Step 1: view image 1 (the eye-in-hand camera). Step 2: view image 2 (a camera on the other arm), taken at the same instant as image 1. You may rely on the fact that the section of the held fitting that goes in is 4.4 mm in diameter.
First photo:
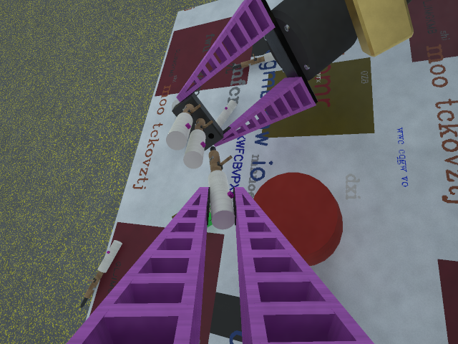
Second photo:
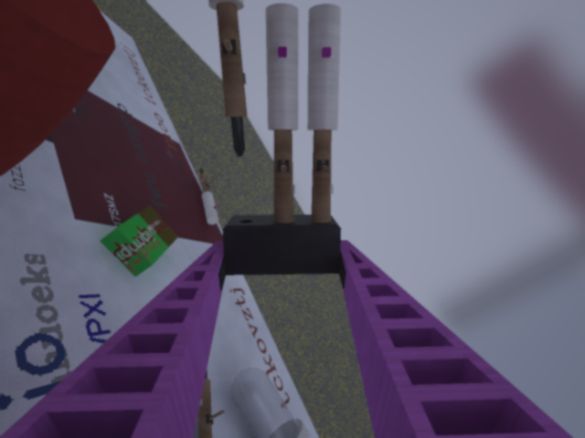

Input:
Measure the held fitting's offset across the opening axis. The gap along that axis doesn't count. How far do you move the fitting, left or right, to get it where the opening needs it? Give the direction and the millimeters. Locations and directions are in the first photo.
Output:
2 mm left
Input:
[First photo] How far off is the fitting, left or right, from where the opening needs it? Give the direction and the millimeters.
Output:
2 mm right
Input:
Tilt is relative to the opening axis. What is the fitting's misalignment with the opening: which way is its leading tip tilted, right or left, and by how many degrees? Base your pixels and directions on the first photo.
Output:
Left, 4 degrees
